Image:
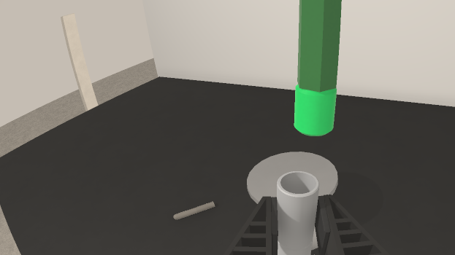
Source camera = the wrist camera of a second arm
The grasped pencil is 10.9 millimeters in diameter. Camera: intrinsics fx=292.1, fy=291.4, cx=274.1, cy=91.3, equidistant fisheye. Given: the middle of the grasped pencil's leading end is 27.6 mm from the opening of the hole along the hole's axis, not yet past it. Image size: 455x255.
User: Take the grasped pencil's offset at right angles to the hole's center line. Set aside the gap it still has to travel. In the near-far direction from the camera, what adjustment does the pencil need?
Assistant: Move it farther from the camera.

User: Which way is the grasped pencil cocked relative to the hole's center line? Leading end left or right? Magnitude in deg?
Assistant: 0°

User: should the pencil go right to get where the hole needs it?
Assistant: no

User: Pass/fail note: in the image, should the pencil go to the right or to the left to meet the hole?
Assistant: To the left
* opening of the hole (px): (298, 182)
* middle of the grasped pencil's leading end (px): (313, 128)
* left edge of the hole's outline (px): (280, 181)
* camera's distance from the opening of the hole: 10.5 cm
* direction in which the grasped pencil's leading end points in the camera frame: [0.00, 0.93, 0.36]
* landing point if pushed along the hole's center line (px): (307, 203)
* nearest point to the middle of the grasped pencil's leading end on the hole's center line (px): (302, 112)
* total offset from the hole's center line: 11.3 mm
